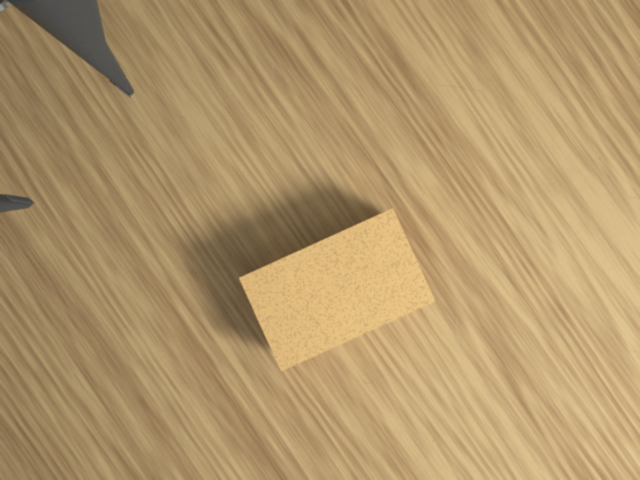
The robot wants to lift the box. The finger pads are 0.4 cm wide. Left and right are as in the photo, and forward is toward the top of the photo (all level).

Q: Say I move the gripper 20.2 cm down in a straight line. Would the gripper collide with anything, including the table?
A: No.
